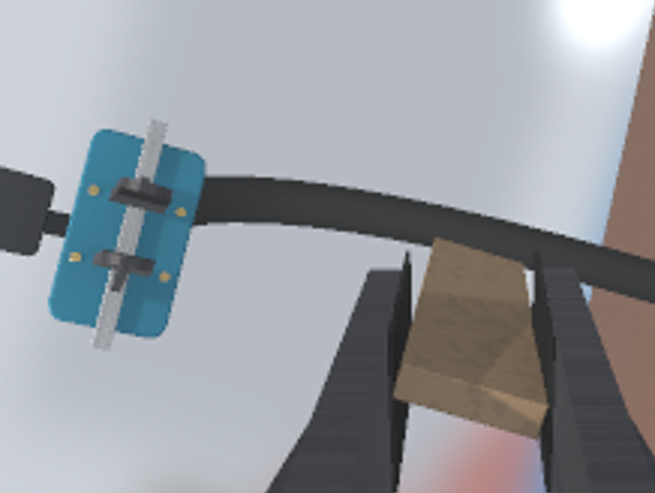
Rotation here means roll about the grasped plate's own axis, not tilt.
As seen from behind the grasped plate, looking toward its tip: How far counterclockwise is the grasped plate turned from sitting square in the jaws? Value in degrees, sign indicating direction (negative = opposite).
-17

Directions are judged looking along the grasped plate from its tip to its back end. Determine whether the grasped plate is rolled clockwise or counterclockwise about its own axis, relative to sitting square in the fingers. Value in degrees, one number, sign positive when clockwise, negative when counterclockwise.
-17

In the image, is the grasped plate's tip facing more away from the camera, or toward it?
Away
